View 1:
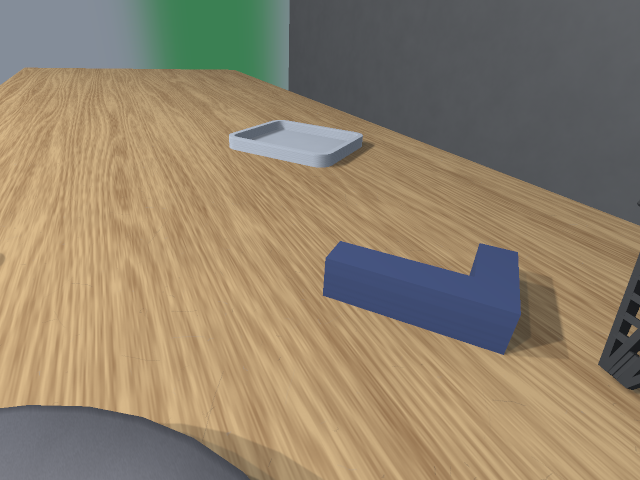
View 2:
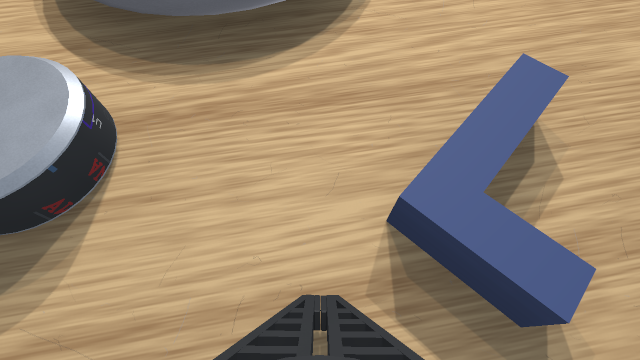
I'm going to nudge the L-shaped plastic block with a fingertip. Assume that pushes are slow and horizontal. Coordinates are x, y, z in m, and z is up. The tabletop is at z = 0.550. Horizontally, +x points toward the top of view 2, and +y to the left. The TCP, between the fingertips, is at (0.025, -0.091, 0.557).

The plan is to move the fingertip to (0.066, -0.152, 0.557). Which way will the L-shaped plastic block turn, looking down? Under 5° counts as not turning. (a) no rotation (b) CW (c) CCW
a

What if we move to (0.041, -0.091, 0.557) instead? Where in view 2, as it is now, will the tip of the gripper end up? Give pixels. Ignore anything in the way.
(320, 263)

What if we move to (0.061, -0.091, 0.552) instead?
(320, 223)

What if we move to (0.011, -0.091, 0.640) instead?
(321, 338)

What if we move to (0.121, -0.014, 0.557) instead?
(178, 115)

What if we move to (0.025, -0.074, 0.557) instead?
(277, 303)
